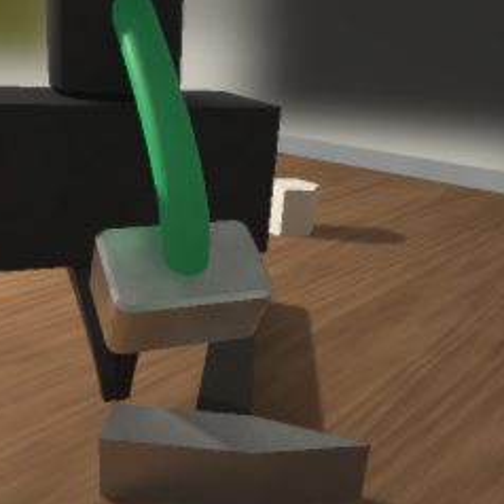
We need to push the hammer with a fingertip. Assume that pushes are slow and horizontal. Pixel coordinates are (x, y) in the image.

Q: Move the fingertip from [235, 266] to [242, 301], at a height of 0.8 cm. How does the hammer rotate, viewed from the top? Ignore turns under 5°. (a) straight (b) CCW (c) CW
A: a
